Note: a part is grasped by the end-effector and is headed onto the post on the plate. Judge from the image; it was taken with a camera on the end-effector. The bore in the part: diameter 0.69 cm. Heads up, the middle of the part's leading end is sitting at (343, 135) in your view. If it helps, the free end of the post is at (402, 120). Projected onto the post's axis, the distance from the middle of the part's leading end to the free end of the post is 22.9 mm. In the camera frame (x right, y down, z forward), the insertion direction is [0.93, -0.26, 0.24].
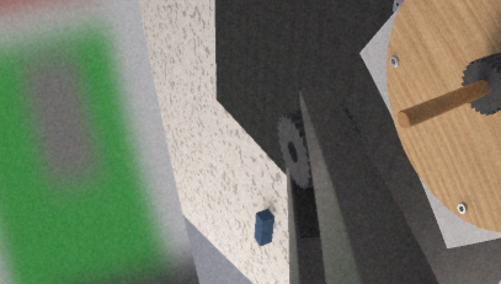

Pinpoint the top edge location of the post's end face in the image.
(400, 112)
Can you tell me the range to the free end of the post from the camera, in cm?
13.7 cm
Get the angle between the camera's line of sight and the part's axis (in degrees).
64
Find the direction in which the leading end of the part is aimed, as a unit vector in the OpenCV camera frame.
[0.96, -0.26, 0.14]
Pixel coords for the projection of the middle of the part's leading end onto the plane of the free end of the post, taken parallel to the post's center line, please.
(396, 116)
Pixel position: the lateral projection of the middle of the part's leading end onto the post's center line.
(349, 140)
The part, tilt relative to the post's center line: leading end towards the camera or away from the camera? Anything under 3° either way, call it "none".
Towards
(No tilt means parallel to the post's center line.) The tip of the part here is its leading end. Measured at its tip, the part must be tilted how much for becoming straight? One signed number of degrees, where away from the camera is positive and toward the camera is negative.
+6°
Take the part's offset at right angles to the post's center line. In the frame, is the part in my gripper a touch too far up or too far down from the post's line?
up
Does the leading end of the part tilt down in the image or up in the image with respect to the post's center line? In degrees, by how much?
2° down
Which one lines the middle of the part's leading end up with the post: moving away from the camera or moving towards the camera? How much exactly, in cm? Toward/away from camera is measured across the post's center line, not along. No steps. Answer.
0.24 cm towards
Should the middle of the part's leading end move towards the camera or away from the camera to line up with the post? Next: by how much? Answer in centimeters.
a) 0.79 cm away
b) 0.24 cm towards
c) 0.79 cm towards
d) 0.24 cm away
b
